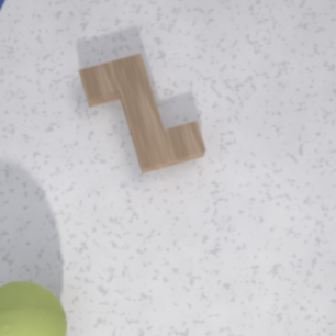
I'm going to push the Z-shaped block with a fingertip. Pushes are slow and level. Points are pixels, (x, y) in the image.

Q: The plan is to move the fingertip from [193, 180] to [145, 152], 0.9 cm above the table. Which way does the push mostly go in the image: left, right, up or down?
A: left

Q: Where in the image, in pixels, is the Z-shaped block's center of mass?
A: [141, 113]

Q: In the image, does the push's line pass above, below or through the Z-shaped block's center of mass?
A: Below it

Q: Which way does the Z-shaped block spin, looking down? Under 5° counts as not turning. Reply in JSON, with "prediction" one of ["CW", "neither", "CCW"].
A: {"prediction": "CW"}
